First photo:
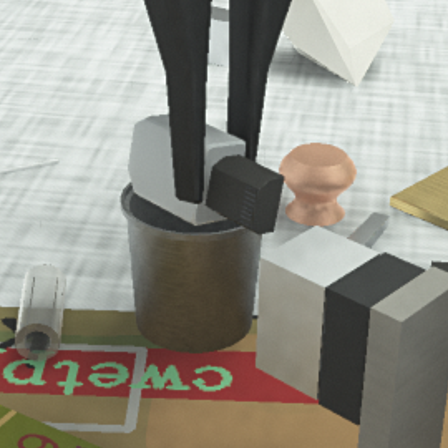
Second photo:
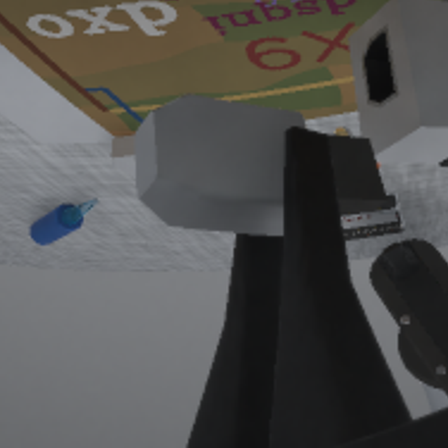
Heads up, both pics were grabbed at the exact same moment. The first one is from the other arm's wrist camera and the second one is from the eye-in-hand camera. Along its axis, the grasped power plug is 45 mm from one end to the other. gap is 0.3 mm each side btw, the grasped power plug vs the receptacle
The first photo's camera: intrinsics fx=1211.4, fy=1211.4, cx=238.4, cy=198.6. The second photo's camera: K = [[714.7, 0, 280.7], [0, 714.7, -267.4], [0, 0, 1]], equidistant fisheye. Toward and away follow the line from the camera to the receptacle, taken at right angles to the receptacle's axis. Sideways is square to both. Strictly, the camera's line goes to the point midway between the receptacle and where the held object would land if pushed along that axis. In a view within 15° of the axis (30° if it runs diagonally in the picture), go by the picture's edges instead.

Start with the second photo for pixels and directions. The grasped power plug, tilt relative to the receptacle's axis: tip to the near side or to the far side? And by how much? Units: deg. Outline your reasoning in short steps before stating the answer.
Tip at [366, 179]
30 mm back along its center line: [224, 166]
If it were straight, that would be at [220, 169]
The difference has a component of 4.0 px to the near side
At about 2.09 px/mm, that's 4.0 / 2.09 = 1.9 mm
Its rear end leans asin(1.9 / 30) = 4° that way, so its tip points to the far side
=> far side, 4°
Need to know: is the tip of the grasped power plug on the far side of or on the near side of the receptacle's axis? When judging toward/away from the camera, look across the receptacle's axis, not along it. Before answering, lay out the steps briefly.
The second photo: tip at [366, 179], receptacle at [378, 70]
The first photo: tip at [267, 206], receptacle at [284, 305]
Let g be the gap along the axis, d the offset away from the second photo's camera, and s the offset downward in the second photo
s ≈ 23.2 mm
In the second photo it looks -1.0 mm out along the axis: 0.85 g + 0.52 d - 0.05 s = -1.0
In the first photo it looks -19.1 mm across the axis (down is positive): 0.89 d - 0.45 s = -19.1
Solving: g = 6.1 mm, d = -9.7 mm
=> near side
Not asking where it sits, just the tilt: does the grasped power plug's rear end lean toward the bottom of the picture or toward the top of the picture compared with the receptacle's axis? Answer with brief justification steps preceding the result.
Tip at [366, 179]
30 mm back along its center line: [224, 166]
If it were straight, that would be at [220, 169]
The difference has a component of 4.4 px toward the top of the picture
At about 5.38 px/mm, that's 4.4 / 5.38 = 0.8 mm
Its rear end leans asin(0.8 / 30) = 2° that way, so its tip points toward the bottom of the picture
=> up
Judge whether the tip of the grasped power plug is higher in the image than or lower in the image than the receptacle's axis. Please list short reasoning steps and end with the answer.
Tip at [366, 179], receptacle at [378, 70]
Gap along the axis ≈ 6.1 mm
Pushed straight in, it lands at [393, 180]
Its miss has a component of 108.9 px toward the bottom of the picture
Scale that way ≈ 4.69 px/mm
Offset = 108.9 / 4.69 = 23.2 mm
=> lower
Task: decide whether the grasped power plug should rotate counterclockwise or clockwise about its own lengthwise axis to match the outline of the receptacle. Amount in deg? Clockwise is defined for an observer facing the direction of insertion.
clockwise, 12°
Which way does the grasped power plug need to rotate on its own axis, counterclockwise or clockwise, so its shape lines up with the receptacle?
clockwise
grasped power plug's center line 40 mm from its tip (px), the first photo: [156, 151]
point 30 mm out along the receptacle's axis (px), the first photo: [194, 261]
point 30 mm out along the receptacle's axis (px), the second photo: [248, 52]
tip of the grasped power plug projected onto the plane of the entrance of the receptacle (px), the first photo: [287, 215]
